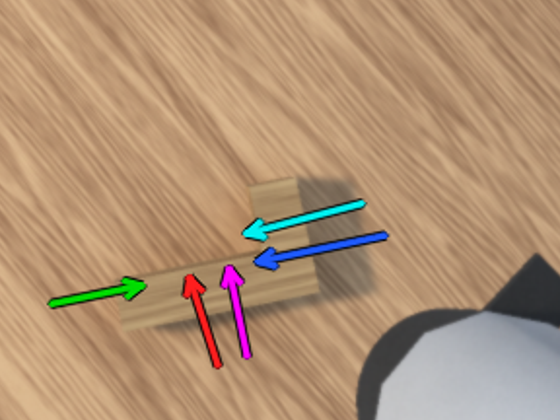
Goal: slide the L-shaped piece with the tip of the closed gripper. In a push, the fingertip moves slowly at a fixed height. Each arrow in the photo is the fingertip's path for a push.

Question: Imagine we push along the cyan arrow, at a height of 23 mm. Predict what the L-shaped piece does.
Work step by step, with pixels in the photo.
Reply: The push goes from (362, 203) to (247, 233).
In the photo, it goes mostly left.
The center of mass is at (230, 267).
The push's line passes above the center of mass.
Pushing left, above the center of mass, turns it counterclockwise.
Answer: It slides, and turns counterclockwise by about 15° (seen from above).
